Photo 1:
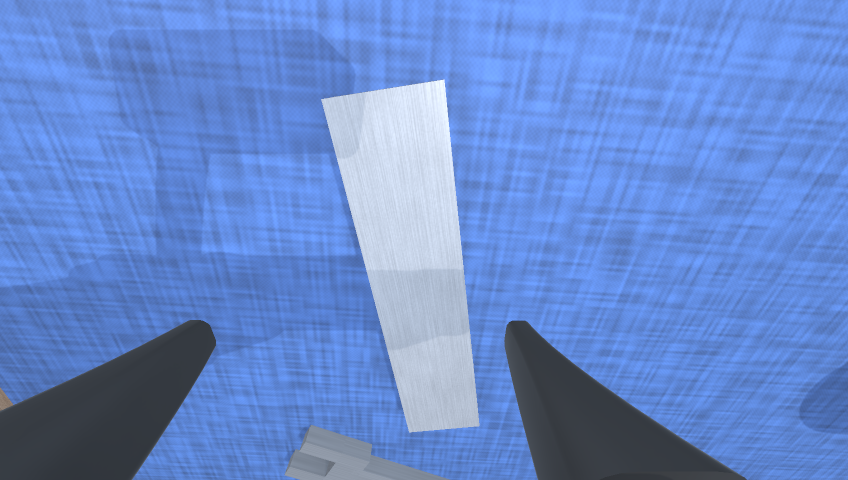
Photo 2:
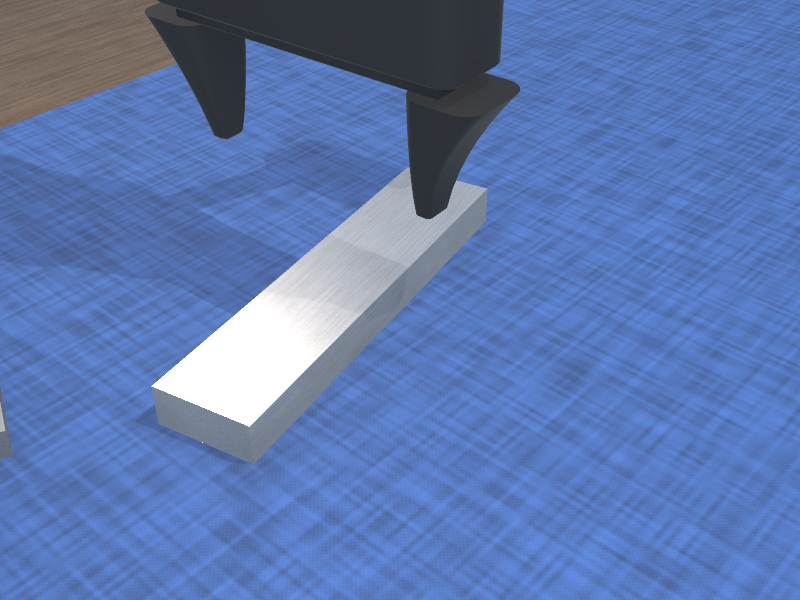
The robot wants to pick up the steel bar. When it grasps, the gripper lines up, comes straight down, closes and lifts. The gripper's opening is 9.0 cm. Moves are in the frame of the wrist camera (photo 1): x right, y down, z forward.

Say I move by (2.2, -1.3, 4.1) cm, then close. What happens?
It's held firmly, and lifts cleanly.

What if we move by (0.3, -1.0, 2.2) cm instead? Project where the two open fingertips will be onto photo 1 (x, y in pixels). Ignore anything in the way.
(260, 288) and (498, 289)

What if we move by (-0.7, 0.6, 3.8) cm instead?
(256, 320) and (466, 321)

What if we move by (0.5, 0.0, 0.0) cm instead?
(228, 332) and (520, 333)
